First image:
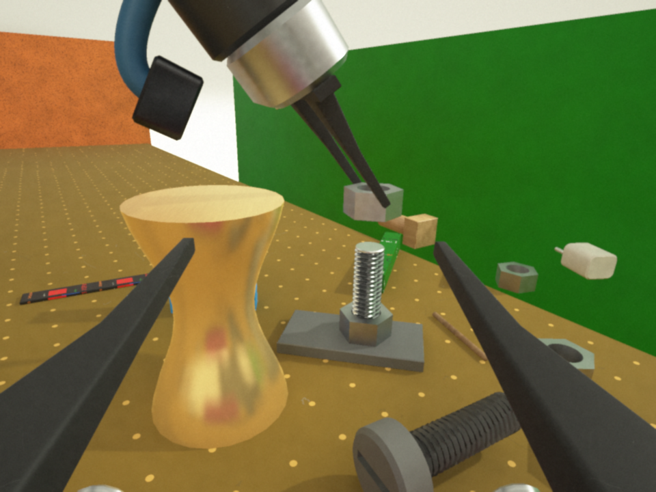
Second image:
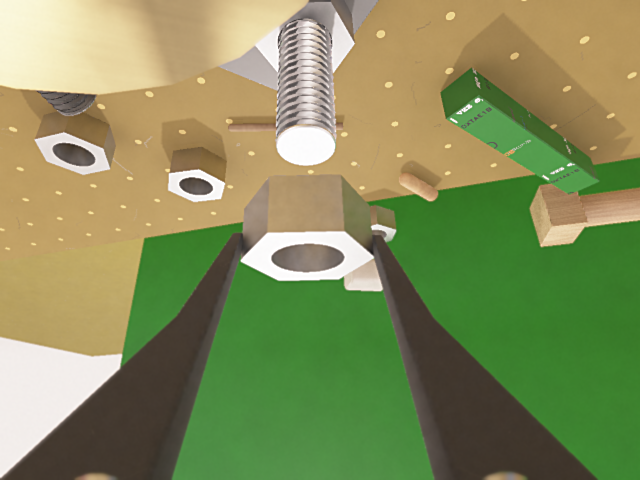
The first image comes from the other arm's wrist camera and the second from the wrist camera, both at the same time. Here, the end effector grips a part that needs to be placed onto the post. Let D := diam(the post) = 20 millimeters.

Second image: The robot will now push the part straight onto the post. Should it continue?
Yes. It's lined up and straight, so slide it straight on.
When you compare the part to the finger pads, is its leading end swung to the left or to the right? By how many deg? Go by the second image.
1° left
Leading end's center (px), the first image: (371, 214)
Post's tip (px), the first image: (369, 246)
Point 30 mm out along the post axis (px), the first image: (372, 201)
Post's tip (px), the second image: (306, 147)
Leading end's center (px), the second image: (307, 206)
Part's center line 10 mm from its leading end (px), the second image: (307, 236)
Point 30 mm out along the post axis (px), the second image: (307, 231)
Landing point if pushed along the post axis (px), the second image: (306, 147)
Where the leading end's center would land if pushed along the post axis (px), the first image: (370, 246)
